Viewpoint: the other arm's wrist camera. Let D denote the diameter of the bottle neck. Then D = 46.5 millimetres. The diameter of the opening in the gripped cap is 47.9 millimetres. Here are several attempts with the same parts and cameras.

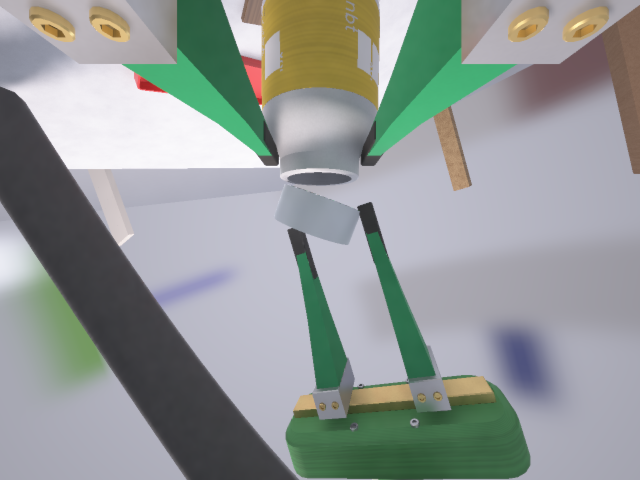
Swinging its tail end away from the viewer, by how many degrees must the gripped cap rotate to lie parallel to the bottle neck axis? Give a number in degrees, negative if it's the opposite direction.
-5

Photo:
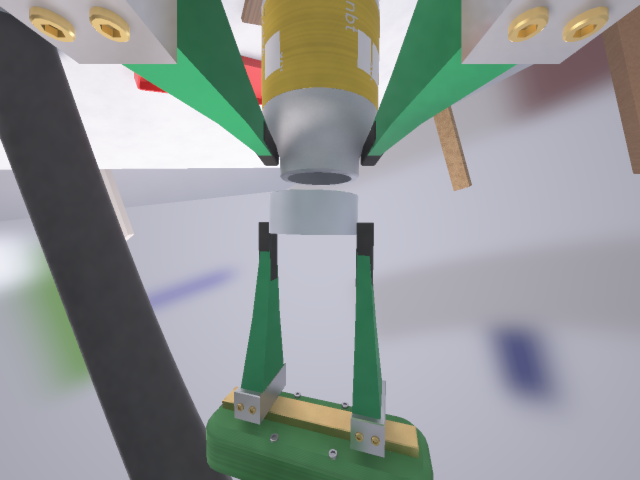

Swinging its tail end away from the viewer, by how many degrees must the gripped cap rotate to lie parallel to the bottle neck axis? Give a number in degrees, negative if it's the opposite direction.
0

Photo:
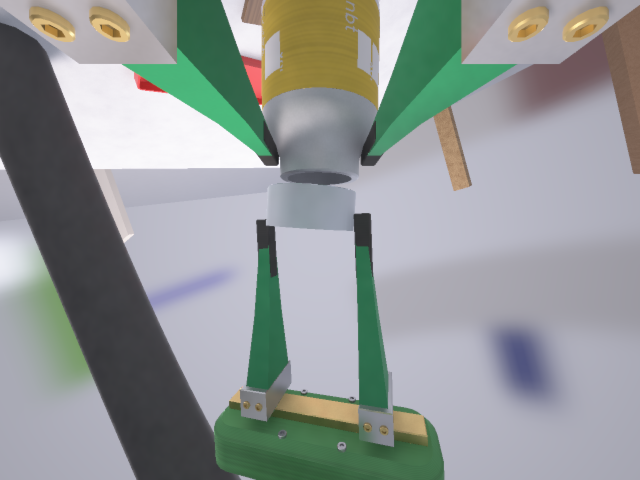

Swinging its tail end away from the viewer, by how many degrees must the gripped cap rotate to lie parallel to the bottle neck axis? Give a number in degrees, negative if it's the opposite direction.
-1

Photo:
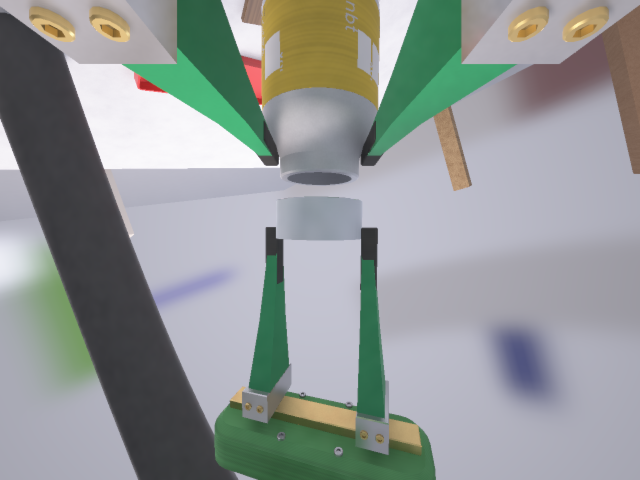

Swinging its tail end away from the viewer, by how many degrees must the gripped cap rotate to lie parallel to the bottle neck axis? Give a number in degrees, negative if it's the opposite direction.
0

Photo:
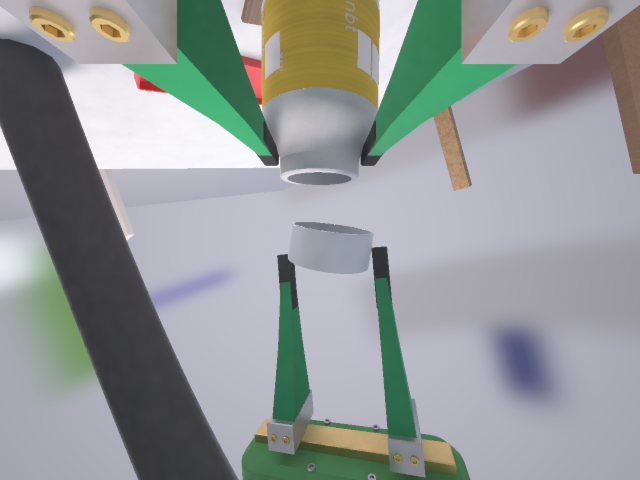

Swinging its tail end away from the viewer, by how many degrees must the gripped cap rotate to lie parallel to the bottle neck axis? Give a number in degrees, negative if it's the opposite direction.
-6

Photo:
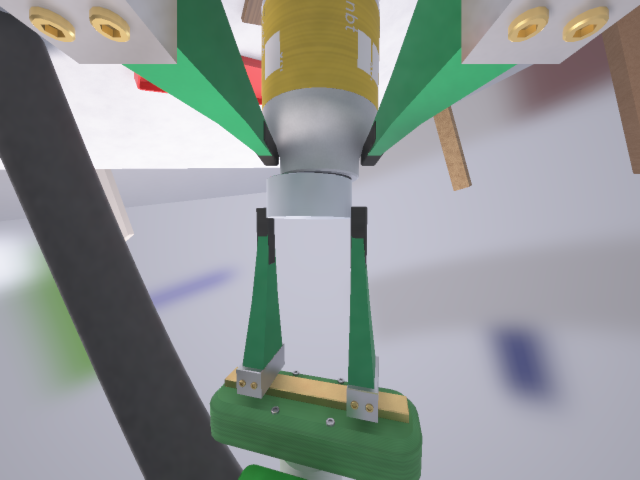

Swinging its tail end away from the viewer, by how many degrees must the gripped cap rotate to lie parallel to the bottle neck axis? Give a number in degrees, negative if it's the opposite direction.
0

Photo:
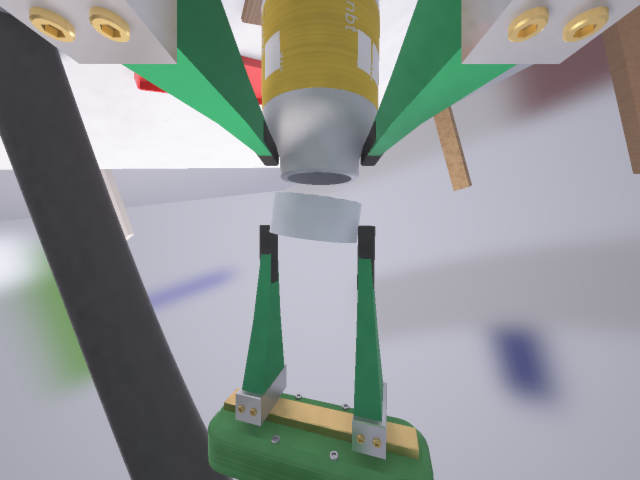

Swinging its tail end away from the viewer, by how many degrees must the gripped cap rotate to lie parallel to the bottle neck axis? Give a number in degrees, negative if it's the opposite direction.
-2
